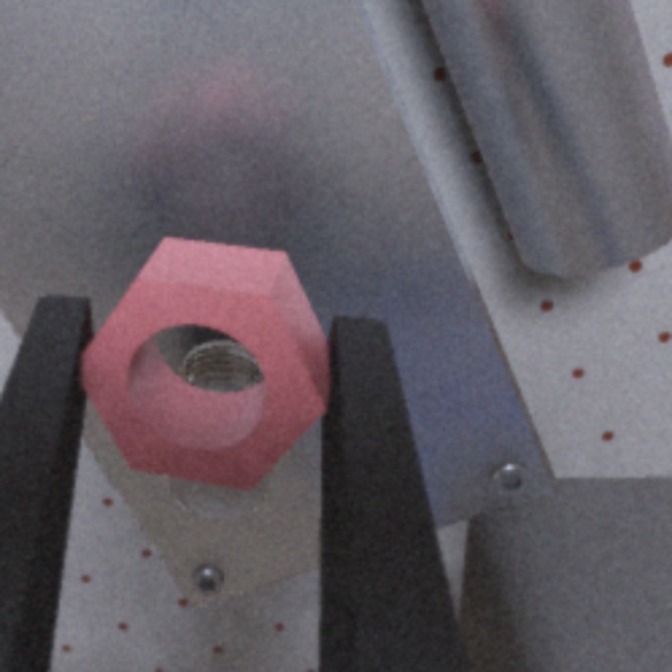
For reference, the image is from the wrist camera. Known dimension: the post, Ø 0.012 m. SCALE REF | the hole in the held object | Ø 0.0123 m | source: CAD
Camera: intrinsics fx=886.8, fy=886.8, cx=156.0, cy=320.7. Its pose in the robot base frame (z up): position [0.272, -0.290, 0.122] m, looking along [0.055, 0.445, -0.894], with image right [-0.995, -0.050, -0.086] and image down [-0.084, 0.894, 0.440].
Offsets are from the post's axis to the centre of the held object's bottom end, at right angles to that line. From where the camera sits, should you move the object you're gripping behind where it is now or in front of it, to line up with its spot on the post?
Behind

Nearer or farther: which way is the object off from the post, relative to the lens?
Nearer

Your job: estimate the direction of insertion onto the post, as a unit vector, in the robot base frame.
[0.00, 0.00, -1.00]

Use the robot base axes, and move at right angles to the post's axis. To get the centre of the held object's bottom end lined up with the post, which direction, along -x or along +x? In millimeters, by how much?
-x, 1.5 mm

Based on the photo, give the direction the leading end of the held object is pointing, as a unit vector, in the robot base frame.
[-0.16, 0.00, -0.99]

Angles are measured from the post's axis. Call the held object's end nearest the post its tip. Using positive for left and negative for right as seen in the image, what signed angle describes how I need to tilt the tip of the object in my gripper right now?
9°

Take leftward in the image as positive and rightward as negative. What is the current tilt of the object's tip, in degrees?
-9°

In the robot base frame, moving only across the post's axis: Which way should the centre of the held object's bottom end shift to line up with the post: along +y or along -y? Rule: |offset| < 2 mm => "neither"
+y

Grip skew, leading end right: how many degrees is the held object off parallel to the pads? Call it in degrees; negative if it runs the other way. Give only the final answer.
9

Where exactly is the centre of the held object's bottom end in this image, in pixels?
(217, 337)

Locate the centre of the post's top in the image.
(218, 479)

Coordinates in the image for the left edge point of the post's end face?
(165, 475)

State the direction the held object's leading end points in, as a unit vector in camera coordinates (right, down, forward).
[0.24, -0.42, 0.87]

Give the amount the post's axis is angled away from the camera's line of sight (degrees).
36°

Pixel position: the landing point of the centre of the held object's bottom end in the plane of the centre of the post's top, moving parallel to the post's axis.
(218, 320)

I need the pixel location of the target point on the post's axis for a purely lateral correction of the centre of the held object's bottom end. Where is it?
(217, 500)
